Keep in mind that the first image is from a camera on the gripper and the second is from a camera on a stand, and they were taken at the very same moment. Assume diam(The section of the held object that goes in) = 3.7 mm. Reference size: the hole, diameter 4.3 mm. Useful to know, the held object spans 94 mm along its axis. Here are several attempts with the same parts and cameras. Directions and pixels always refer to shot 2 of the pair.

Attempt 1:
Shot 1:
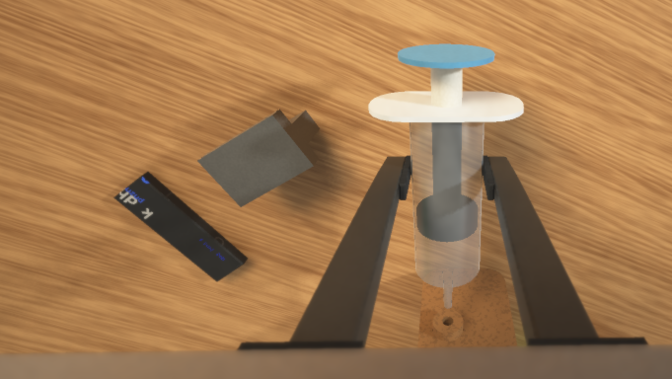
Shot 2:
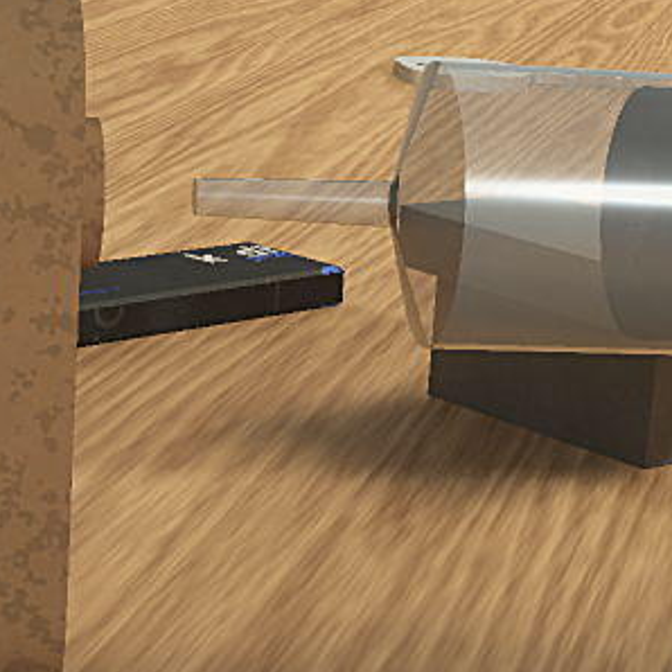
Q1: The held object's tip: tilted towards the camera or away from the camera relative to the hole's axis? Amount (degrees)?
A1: 0°

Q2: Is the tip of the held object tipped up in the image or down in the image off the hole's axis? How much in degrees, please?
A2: 0°

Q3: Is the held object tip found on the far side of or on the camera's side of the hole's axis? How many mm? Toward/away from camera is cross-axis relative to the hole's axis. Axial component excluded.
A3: 0.0 mm

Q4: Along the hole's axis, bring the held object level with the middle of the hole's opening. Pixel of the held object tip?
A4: [96, 192]

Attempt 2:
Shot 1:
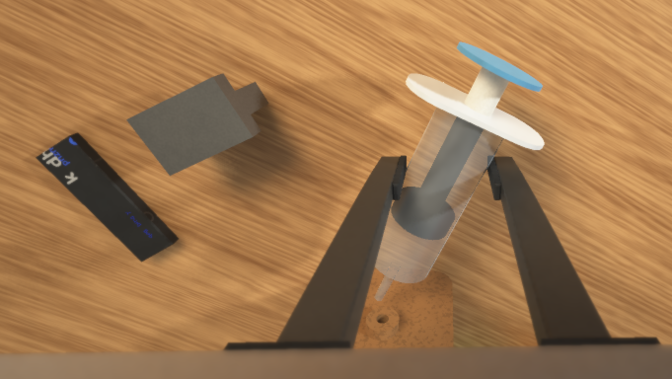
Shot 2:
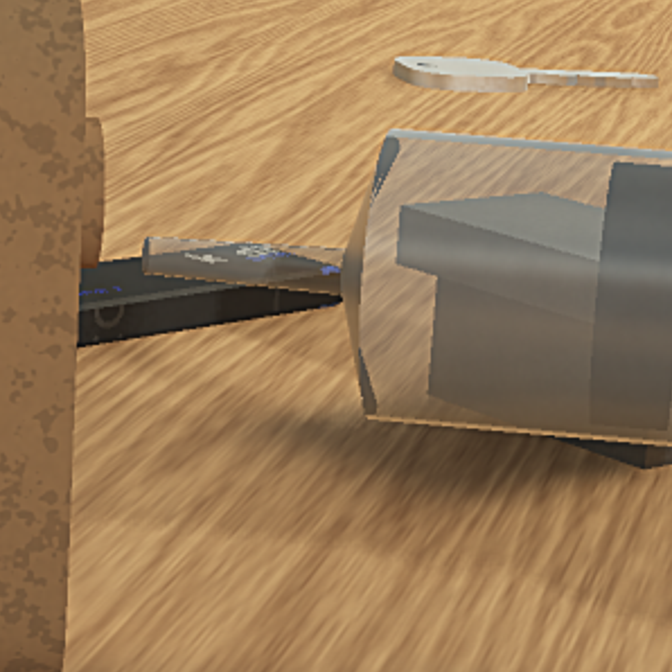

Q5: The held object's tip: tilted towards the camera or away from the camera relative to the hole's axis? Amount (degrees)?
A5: Away, 20°

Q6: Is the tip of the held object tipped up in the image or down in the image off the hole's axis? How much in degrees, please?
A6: Up, 3°

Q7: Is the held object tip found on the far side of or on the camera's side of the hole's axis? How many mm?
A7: Far side, 3.5 mm

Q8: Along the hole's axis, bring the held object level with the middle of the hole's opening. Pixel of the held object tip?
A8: [89, 253]

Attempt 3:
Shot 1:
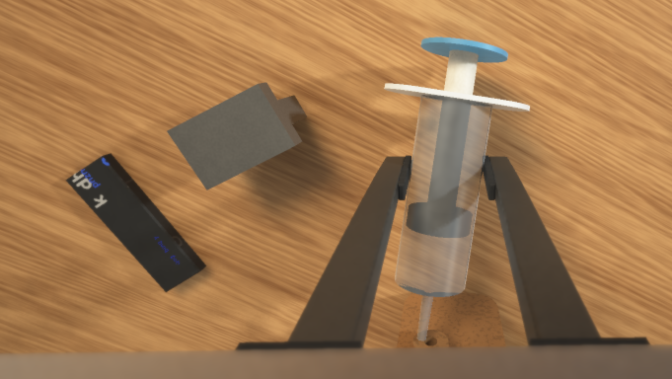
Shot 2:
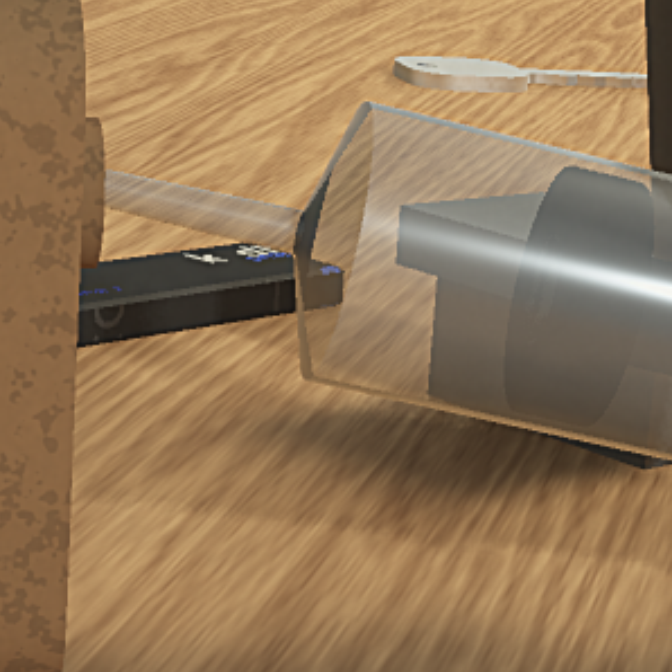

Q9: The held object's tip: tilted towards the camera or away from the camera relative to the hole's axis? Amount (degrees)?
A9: Away, 3°

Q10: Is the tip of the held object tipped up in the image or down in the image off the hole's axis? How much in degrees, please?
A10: Up, 11°

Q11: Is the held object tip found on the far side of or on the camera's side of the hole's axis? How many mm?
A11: Far side, 3.1 mm

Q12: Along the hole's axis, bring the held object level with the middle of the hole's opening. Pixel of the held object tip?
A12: [91, 187]

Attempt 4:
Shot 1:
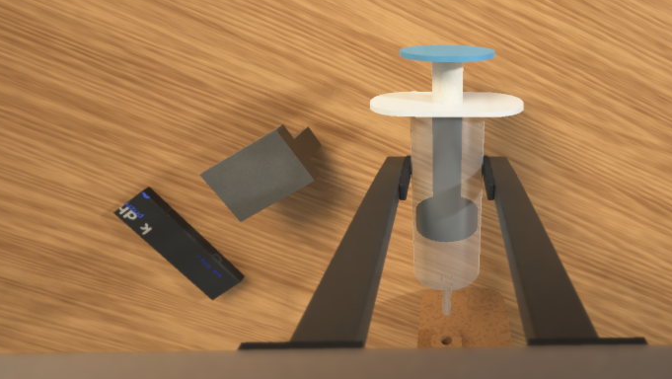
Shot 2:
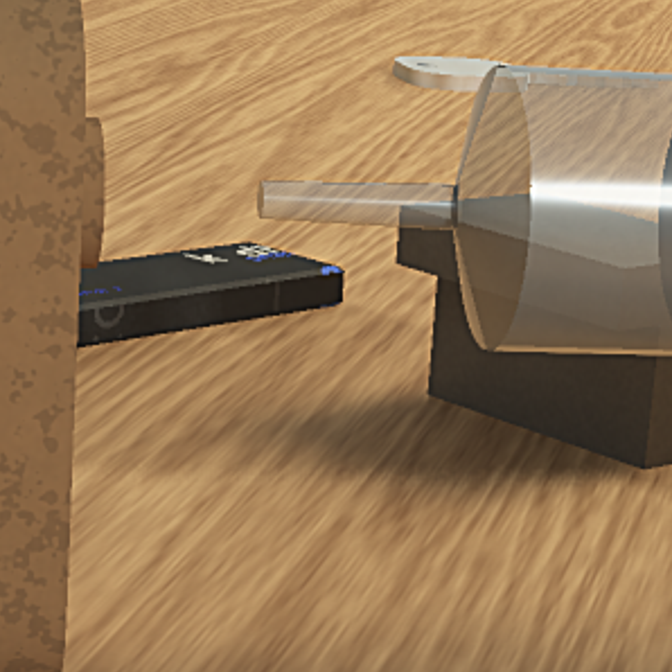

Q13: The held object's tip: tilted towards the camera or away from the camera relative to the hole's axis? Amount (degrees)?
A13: 0°

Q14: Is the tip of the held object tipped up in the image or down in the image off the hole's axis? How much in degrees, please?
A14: 0°

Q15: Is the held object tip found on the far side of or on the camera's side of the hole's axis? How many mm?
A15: 0.0 mm

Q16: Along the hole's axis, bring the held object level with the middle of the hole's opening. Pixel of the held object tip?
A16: [96, 193]

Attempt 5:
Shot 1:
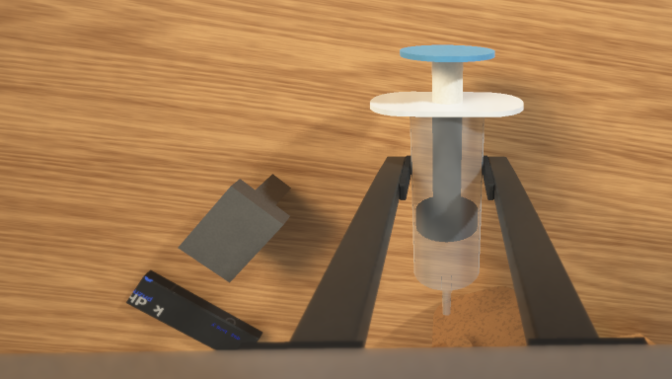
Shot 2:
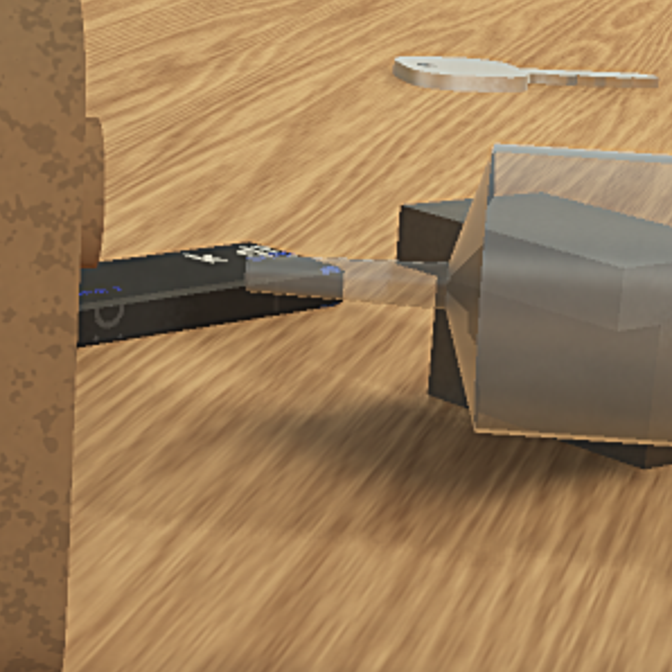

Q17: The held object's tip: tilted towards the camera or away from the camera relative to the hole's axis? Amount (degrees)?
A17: Away, 17°

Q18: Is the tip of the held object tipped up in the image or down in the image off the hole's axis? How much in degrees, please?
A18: Up, 2°

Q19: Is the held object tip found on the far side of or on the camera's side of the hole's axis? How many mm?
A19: Far side, 1.5 mm

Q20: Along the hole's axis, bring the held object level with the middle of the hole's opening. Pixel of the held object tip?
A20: [92, 267]
